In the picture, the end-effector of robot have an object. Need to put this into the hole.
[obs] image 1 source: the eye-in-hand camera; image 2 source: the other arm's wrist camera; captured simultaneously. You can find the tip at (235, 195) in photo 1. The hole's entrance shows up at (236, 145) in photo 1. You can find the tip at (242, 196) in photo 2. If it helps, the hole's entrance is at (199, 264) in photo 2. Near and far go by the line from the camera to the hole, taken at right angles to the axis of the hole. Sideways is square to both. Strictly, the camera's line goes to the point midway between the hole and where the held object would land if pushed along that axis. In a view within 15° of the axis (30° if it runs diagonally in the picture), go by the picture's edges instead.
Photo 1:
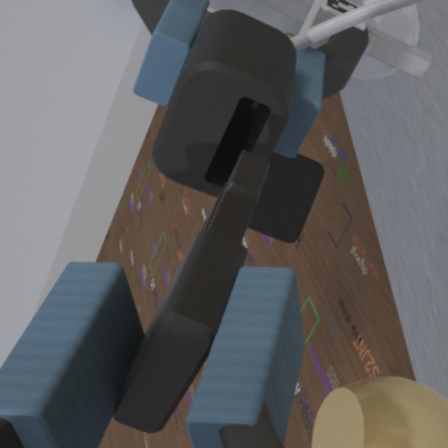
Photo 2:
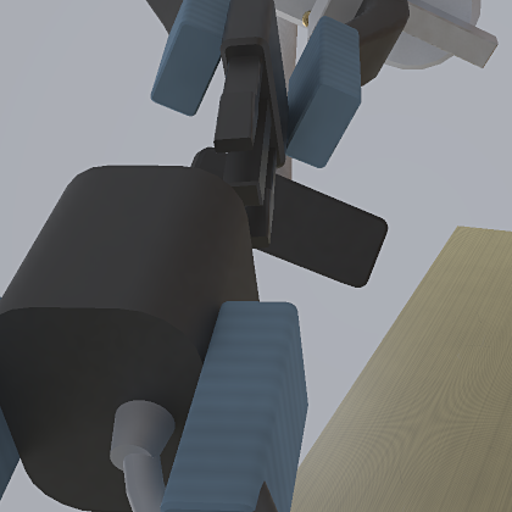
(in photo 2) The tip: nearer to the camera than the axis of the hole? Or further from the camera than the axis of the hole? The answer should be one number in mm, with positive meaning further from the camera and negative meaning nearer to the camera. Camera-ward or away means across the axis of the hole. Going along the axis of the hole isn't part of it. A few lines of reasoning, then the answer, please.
Tip at (242, 196), hole at (199, 264)
Gap along the axis ≈ 24.8 mm
Pushed straight in, it lands at (213, 288)
Its miss has a component of 18.0 px further from the camera
Scale that way ≈ 5.04 px/mm
Offset = 18.0 / 5.04 = 3.6 mm
Answer: 3.6
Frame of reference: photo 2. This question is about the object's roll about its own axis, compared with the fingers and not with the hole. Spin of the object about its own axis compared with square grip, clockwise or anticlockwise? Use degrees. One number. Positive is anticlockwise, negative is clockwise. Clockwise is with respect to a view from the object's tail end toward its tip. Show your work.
Across its tip, its midline runs from (224, 197) to (260, 194)
Square in the fingers, that would run from (225, 189) to (259, 202)
So it's rolled about 31° clockwise
Answer: -31
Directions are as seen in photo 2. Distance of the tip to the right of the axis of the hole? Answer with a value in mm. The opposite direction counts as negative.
3.0
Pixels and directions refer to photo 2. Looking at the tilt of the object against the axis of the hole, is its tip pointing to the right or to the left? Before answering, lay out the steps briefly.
Tip at (242, 196)
50 mm back along its center line: (260, 61)
If it were straight, that would be at (284, 64)
The difference has a component of 24.1 px to the left
At about 4.77 px/mm, that's 24.1 / 4.77 = 5.1 mm
Its tail end leans asin(5.1 / 50) = 6° that way, so its tip points to the right
Answer: right
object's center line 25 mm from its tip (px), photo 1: (204, 271)
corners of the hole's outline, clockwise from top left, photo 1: (241, 94), (272, 108), (232, 191), (202, 180)
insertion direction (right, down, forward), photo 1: [-0.05, -0.63, 0.77]
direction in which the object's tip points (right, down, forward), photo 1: [0.05, -0.60, 0.79]
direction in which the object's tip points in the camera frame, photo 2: [0.04, 0.61, -0.79]
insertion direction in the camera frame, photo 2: [-0.06, 0.60, -0.80]
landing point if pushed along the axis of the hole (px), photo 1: (249, 133)
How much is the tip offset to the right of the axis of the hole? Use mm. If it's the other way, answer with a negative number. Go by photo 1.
2.2
